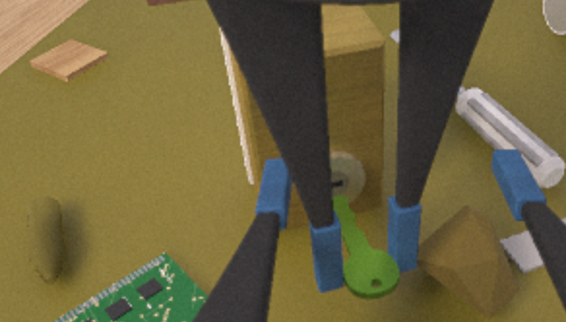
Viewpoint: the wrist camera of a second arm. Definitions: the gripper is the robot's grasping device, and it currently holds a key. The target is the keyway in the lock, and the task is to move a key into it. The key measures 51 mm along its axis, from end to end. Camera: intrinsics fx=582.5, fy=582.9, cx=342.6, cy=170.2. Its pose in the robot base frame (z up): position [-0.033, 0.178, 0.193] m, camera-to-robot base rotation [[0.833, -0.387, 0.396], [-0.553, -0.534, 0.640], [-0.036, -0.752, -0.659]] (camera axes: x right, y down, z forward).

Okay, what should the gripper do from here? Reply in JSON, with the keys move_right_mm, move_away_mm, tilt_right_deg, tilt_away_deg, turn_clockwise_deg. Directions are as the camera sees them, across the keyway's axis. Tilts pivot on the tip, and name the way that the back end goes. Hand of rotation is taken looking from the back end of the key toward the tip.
{"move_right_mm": -0.1, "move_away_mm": 0.0, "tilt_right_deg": 0, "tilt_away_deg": 0, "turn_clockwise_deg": 0}
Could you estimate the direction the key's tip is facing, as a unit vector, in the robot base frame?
[0.29, 0.96, 0.00]
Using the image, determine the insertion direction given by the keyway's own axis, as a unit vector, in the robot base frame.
[0.29, 0.96, 0.00]
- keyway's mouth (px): (332, 185)
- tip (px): (337, 197)
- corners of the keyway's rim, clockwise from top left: (321, 184), (343, 179), (343, 185), (321, 190)
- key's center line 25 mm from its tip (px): (356, 240)
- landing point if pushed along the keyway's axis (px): (332, 185)
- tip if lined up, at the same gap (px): (337, 197)
